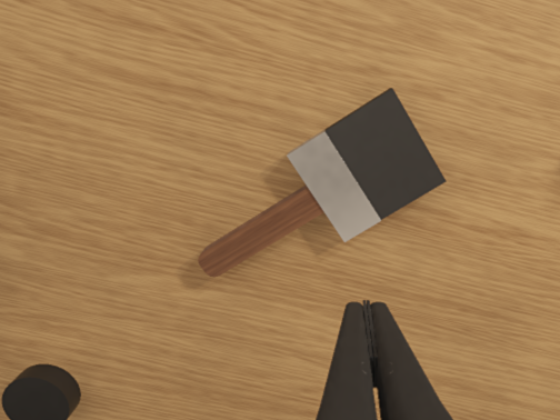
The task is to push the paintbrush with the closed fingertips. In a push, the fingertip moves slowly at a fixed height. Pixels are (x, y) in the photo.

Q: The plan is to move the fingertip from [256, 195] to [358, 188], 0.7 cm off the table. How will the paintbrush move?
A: It slides along with almost no turn.
